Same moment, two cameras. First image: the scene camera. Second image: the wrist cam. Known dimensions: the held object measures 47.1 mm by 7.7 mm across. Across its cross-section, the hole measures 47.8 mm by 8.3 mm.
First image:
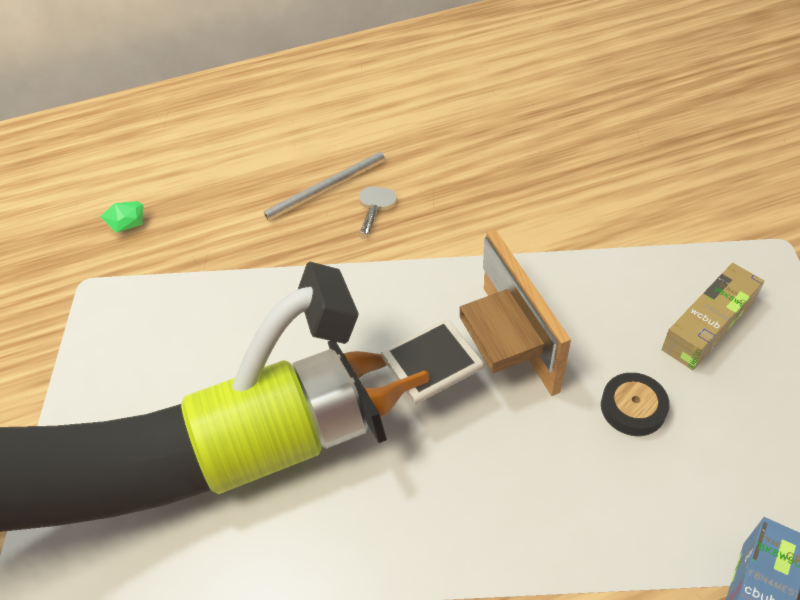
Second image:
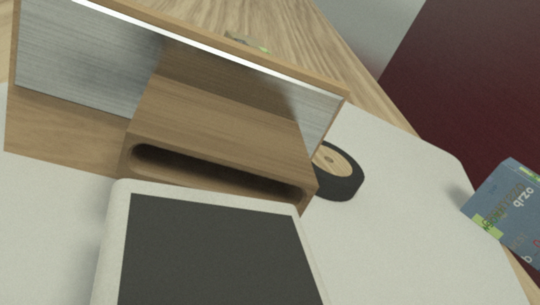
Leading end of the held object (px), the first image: (465, 342)
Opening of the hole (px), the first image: (475, 339)
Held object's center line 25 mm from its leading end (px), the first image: (434, 358)
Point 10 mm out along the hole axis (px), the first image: (462, 344)
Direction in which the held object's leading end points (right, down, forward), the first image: [0.87, -0.42, 0.27]
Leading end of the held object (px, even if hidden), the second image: (211, 202)
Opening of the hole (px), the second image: (222, 180)
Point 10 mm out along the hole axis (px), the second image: (221, 205)
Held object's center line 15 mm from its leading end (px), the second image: (217, 248)
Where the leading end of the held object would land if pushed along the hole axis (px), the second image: (212, 184)
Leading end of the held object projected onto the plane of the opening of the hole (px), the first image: (474, 339)
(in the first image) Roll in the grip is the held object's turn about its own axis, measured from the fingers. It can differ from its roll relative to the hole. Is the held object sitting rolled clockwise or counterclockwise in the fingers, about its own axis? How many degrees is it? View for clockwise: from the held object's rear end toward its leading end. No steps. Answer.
25° clockwise
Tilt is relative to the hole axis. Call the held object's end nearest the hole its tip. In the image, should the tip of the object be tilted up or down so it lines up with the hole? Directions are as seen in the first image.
down
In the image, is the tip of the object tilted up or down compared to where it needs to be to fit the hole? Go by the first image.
up
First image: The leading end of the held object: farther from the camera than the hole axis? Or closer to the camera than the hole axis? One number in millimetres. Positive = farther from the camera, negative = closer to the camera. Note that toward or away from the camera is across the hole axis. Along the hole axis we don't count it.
3
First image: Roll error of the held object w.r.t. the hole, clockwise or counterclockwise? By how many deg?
1° counterclockwise
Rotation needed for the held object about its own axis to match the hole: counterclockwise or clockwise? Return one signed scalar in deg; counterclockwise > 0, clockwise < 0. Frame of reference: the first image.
-1
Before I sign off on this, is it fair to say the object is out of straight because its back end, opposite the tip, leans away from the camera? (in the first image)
No
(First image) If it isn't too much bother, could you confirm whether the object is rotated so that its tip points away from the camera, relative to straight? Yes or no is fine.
Yes
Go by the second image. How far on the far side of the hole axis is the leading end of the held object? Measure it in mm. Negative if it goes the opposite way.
2
